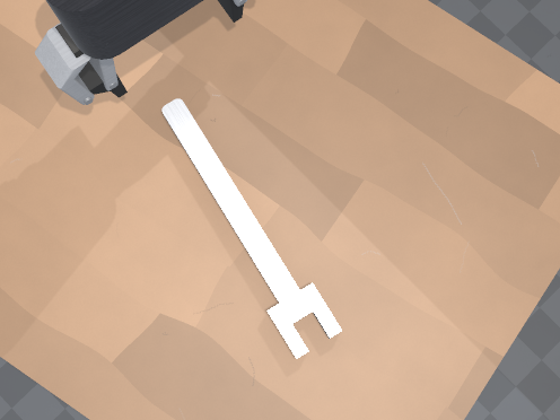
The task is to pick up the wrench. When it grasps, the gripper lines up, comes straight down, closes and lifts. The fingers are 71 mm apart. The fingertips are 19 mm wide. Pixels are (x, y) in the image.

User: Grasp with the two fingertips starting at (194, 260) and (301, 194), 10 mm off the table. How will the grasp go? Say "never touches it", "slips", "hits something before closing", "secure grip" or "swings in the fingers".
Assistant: never touches it
